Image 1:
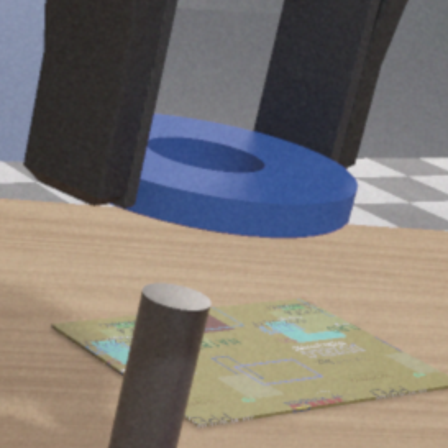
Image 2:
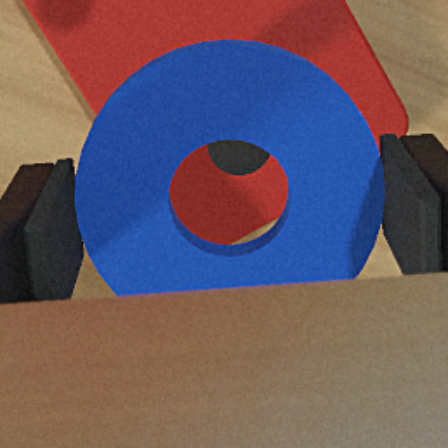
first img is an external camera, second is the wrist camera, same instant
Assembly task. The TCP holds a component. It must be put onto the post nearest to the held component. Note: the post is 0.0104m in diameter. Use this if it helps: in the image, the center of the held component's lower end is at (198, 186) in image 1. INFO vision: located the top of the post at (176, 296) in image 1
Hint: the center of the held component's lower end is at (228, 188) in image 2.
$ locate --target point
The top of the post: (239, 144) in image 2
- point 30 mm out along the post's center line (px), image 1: (220, 103)
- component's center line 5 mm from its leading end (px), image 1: (205, 154)
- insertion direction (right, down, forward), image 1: [-0.13, 0.93, 0.35]
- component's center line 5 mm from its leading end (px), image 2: (229, 198)
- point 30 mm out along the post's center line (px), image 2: (246, 200)
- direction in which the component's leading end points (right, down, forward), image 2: [0.01, -0.28, 0.96]
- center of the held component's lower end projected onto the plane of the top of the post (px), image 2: (226, 159)
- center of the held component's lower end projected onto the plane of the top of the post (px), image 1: (174, 288)
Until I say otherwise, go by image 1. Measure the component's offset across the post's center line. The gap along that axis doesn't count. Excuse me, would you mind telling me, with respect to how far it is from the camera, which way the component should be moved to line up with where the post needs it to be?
Nearer the camera
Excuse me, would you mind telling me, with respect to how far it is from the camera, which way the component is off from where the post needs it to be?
Too far from the camera
